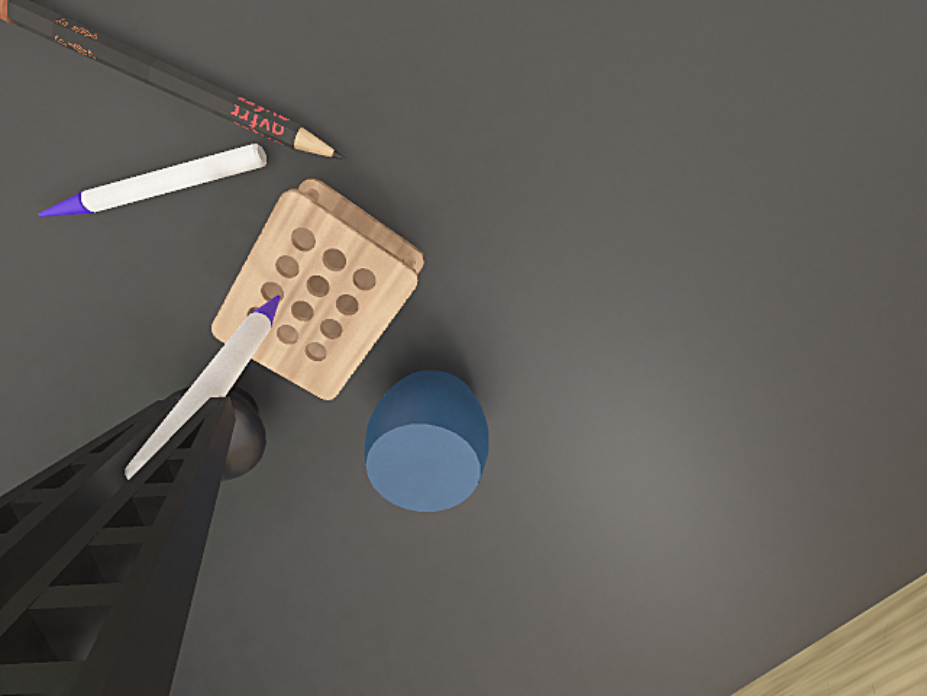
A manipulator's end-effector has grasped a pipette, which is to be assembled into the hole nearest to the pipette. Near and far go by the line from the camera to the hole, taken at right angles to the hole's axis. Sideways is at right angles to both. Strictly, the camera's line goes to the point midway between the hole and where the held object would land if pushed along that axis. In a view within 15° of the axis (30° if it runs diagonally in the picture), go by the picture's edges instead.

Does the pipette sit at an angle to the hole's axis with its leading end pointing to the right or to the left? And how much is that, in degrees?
3.0 deg left
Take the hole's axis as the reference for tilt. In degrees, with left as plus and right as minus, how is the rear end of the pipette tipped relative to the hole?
-3.0°
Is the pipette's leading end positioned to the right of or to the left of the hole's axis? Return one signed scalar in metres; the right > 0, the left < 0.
0.0025
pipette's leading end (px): (278, 297)
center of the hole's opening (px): (272, 292)
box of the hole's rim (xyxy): [260, 281, 284, 303]
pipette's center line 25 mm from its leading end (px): (255, 327)
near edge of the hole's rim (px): (279, 285)
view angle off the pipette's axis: 28.8 deg
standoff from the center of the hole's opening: 0.0016 m
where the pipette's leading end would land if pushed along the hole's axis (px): (279, 295)
